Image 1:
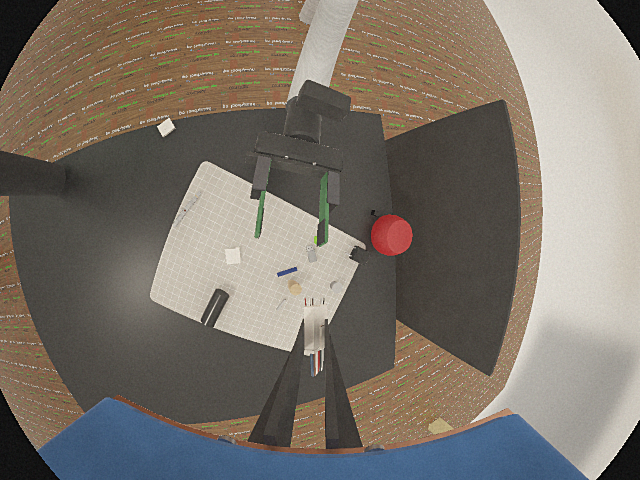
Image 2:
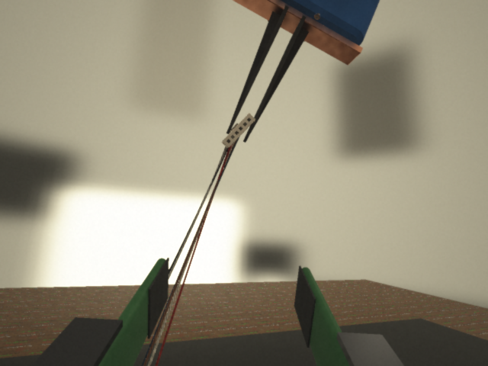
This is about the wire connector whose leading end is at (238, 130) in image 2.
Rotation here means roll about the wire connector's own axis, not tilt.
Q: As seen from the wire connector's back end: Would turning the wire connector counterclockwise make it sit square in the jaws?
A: no
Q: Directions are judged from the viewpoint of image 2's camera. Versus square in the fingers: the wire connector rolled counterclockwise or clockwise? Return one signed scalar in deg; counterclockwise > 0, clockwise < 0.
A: -18
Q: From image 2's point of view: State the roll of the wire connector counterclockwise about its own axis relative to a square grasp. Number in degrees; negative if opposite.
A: -18
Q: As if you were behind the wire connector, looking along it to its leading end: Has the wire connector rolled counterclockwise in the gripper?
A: yes
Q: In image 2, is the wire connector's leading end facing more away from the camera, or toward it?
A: toward
